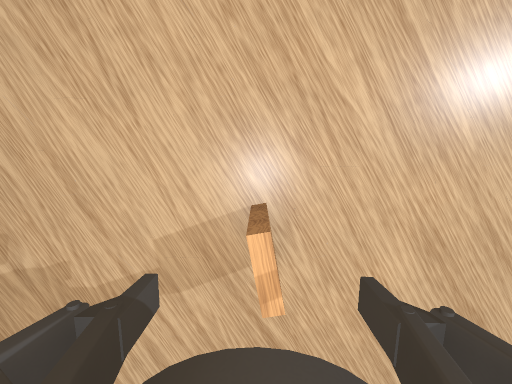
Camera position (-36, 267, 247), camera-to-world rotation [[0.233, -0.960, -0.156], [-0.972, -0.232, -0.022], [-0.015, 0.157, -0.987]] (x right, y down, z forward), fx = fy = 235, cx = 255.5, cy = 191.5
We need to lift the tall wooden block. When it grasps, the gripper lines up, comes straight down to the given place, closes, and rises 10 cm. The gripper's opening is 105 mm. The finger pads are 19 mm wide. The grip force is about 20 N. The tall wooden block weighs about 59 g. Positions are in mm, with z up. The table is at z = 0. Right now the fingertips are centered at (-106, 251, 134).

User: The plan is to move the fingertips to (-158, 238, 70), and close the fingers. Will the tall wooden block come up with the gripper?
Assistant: No

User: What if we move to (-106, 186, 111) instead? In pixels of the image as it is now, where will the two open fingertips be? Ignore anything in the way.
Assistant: (275, 293) and (445, 296)

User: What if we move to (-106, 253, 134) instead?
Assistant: (154, 290) and (355, 293)

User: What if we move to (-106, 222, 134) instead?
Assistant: (213, 303) and (413, 306)

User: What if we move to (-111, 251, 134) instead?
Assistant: (157, 300) and (355, 303)
